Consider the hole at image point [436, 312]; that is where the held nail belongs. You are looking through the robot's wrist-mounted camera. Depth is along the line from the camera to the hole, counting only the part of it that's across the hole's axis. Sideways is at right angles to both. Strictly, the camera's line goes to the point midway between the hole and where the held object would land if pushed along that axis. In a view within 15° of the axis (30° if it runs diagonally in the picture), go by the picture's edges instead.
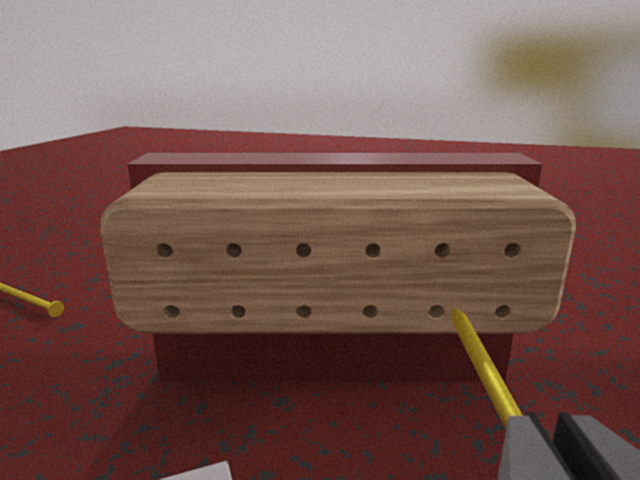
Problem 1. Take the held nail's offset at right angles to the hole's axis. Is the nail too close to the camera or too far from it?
Too close
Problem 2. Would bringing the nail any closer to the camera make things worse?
Yes
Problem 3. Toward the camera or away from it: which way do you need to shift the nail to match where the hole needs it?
Away
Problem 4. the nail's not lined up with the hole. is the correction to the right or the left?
to the left
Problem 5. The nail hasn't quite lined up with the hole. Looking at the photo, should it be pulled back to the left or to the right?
It should be pulled back to the left.
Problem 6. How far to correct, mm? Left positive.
4.3 mm
